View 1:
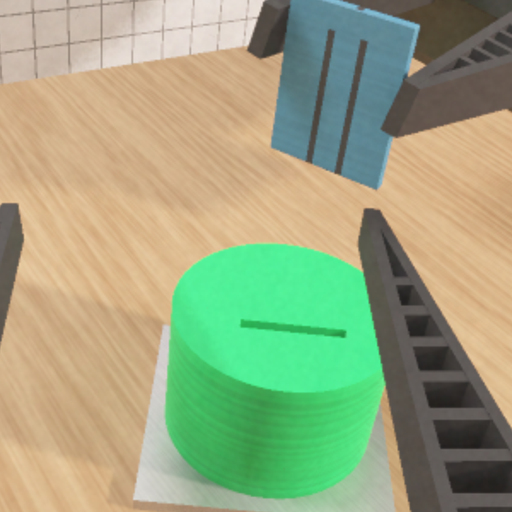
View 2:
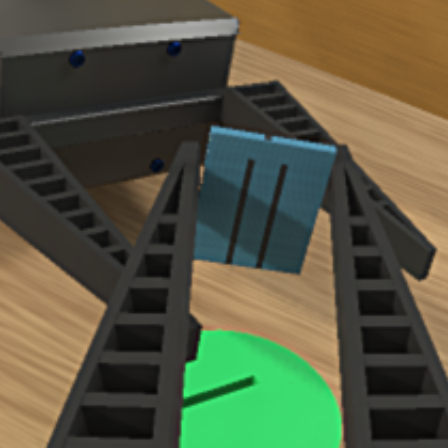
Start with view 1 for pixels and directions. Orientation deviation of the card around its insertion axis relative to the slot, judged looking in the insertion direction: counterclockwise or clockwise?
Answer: clockwise
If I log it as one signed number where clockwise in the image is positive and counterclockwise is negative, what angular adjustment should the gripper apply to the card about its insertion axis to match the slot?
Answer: -31.1°
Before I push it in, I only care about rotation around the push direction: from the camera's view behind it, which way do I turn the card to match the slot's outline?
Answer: Counterclockwise
